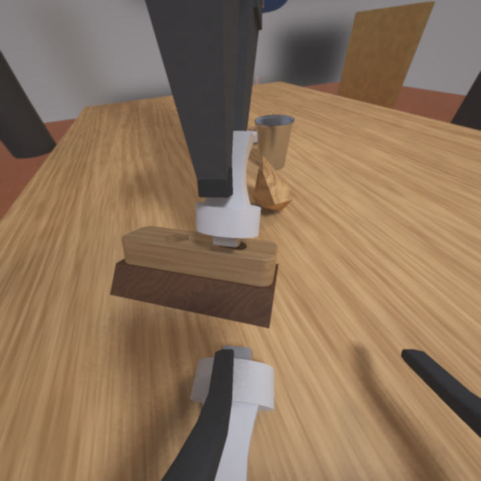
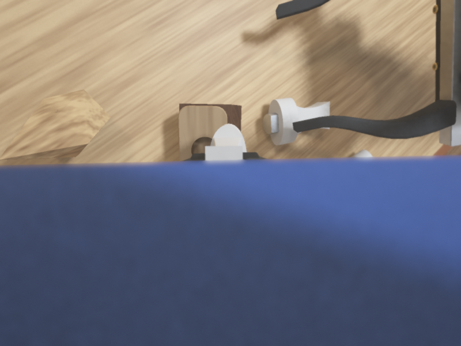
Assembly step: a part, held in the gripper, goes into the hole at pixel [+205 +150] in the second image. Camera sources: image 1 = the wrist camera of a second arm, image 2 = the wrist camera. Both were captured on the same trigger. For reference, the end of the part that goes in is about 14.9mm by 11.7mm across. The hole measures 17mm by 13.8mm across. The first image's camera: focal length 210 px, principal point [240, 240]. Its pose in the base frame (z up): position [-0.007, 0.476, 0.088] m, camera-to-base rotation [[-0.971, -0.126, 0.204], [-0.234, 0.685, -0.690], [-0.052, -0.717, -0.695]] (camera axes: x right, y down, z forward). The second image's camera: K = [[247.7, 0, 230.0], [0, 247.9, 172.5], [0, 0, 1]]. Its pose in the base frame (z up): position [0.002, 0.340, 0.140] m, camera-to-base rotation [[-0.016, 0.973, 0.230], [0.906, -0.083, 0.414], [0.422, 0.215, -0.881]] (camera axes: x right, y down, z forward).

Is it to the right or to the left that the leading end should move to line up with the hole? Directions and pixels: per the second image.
left
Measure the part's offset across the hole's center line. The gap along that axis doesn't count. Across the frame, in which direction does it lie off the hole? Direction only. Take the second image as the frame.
right
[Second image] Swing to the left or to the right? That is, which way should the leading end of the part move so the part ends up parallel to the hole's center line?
left
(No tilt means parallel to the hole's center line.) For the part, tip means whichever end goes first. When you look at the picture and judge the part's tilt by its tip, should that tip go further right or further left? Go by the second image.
The tip should go further left.
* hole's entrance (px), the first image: [233, 245]
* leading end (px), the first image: [226, 243]
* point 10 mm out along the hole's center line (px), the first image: [233, 230]
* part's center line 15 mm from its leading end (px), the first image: [227, 215]
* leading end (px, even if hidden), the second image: [229, 152]
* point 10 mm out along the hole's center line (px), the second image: [203, 153]
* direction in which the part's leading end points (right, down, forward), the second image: [0.03, -0.23, 0.97]
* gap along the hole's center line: 7 mm
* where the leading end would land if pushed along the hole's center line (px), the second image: [229, 150]
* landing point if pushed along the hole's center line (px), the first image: [226, 255]
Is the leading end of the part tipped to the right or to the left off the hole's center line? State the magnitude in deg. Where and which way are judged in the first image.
1° left
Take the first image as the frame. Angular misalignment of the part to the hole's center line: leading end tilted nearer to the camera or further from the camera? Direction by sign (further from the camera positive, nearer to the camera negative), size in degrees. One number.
-3
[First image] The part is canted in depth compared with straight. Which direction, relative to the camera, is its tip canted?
Toward the camera
